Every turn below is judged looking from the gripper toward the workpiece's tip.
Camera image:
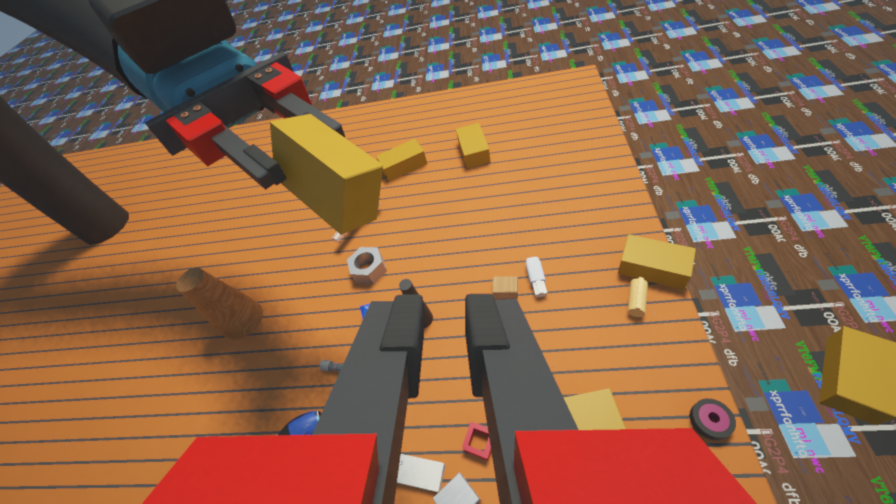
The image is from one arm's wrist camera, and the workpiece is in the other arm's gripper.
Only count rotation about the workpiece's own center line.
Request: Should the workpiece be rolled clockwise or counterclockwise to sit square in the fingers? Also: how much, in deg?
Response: 21° clockwise
